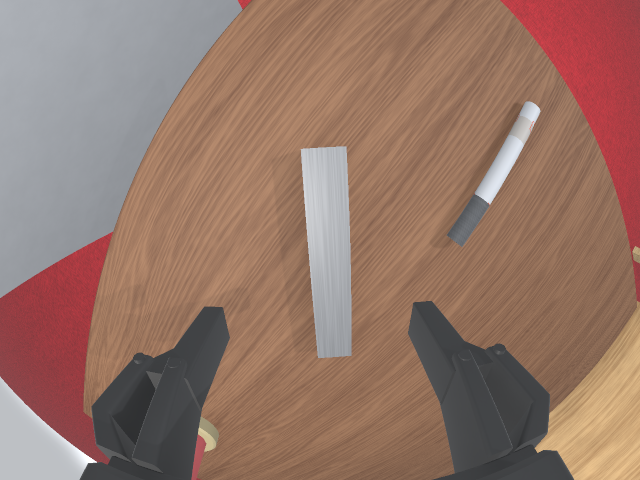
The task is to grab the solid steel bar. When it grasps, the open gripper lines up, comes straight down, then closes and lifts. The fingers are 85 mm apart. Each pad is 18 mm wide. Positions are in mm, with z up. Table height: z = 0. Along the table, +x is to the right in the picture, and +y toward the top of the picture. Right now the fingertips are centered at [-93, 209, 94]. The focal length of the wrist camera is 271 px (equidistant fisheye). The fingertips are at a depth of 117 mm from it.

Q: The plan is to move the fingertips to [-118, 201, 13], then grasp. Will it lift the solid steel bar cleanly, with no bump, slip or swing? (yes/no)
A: no

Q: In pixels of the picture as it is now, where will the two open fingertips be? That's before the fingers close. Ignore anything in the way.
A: [226, 268] and [340, 266]

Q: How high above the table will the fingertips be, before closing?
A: 13 mm
